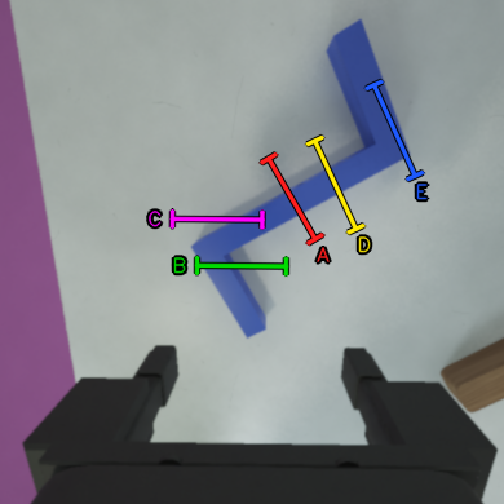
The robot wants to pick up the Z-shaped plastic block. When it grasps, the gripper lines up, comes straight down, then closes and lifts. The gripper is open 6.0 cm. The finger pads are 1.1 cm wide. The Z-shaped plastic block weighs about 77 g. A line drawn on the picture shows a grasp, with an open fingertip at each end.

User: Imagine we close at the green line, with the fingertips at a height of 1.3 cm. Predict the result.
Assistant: It's held firmly, and lifts cleanly.
